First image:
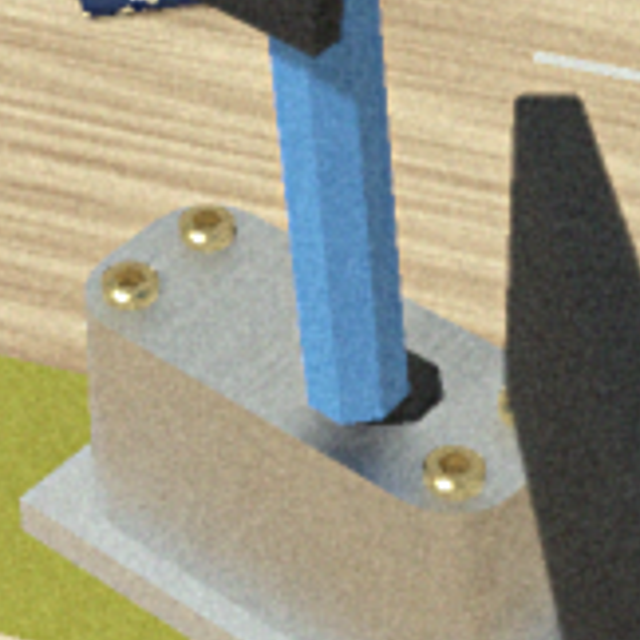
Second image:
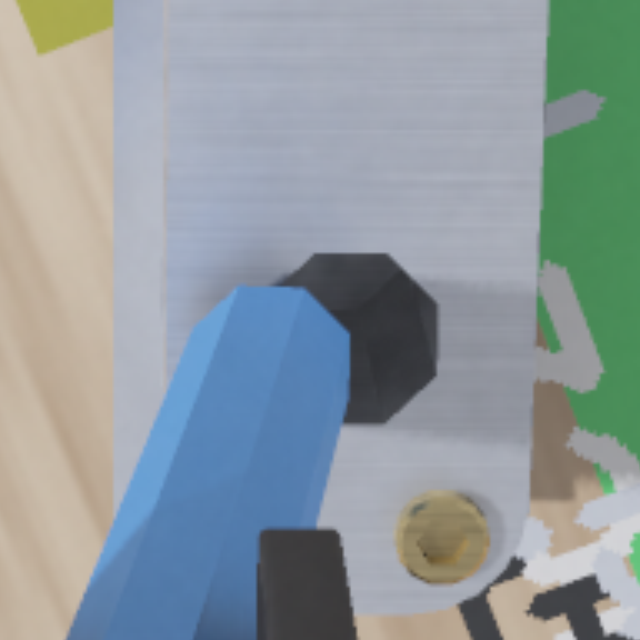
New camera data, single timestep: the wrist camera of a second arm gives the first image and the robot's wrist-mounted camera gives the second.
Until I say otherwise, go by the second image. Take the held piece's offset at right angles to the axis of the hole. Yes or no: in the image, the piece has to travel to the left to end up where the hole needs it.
No
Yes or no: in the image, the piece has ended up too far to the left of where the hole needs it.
Yes
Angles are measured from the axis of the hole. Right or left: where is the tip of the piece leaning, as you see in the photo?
right
